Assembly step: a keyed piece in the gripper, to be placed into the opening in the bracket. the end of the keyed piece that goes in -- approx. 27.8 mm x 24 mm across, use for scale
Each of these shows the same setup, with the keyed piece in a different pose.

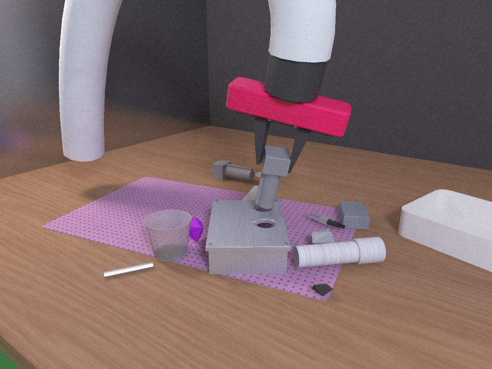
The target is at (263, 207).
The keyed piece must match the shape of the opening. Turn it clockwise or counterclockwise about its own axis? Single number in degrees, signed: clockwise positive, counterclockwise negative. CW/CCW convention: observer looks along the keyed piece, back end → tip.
1

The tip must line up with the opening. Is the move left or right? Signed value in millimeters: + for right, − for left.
-3.6

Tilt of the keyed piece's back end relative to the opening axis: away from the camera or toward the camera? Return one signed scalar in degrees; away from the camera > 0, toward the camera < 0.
-12

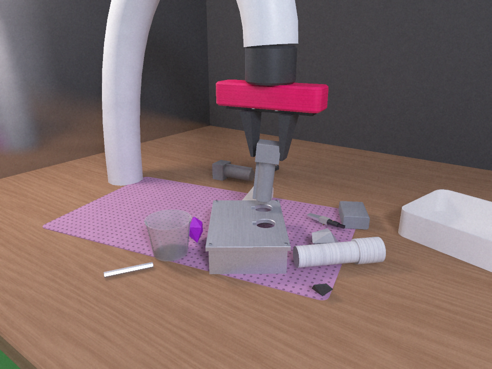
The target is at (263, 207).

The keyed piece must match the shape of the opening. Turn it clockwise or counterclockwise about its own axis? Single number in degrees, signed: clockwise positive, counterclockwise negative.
-8

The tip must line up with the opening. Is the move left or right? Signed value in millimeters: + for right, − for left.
0.5

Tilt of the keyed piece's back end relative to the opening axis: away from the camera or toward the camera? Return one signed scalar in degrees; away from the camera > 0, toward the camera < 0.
2

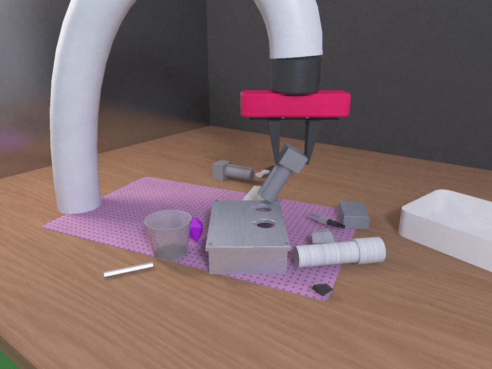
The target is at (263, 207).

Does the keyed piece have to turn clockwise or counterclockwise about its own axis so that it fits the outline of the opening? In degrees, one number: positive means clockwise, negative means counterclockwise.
0

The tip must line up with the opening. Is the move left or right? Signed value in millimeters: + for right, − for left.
-4.5

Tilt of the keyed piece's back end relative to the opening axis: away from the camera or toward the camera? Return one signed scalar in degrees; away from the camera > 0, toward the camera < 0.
3

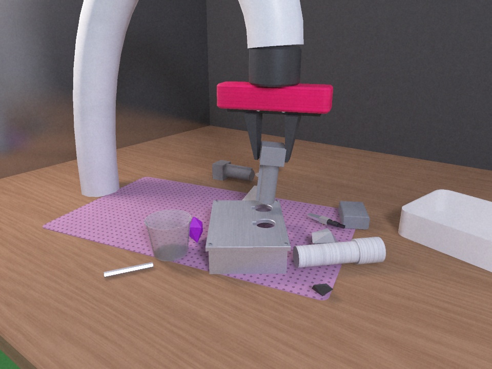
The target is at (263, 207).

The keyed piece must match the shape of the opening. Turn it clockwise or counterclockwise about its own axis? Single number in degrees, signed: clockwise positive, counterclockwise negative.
-1

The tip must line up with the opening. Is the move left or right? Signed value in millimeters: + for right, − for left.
-4.3

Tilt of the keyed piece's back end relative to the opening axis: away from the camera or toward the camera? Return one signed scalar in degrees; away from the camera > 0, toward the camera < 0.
0

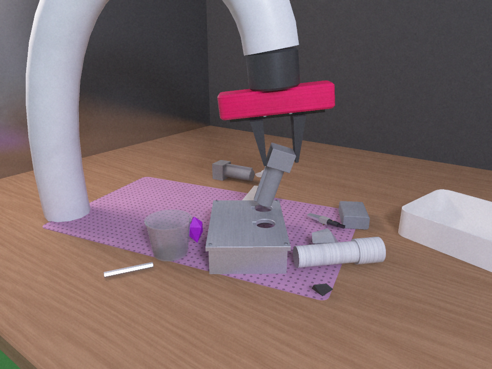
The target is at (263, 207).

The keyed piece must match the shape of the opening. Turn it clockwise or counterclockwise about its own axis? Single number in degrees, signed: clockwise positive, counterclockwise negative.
-1

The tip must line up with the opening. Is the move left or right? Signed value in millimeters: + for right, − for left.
-0.4

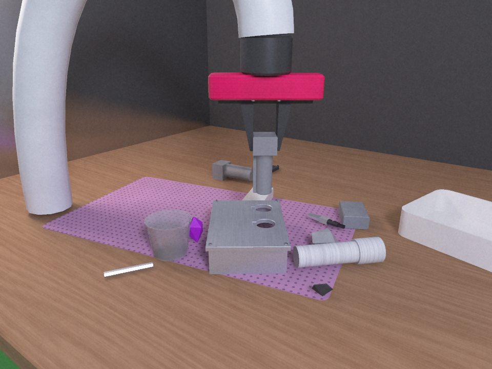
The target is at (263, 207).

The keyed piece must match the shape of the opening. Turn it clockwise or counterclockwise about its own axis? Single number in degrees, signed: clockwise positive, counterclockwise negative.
0

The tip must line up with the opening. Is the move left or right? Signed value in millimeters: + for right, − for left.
0.0

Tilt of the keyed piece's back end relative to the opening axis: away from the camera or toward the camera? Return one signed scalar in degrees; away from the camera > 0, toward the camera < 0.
0

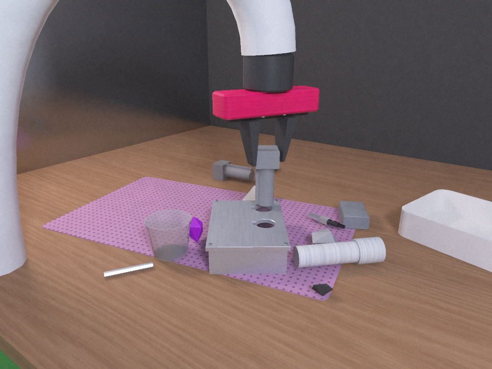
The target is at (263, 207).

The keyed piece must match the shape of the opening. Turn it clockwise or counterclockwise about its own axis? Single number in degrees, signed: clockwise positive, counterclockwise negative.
1

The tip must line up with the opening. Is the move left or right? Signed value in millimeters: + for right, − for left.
-3.5

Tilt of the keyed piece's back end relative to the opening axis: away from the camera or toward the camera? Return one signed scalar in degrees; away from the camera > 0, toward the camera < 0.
0

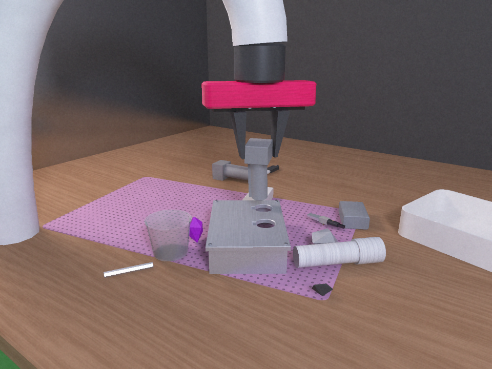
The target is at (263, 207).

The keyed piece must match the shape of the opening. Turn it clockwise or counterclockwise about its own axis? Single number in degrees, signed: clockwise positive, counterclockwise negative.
-16

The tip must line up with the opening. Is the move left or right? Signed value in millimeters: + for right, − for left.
5.9

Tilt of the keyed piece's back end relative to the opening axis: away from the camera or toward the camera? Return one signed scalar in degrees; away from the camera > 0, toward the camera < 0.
-6
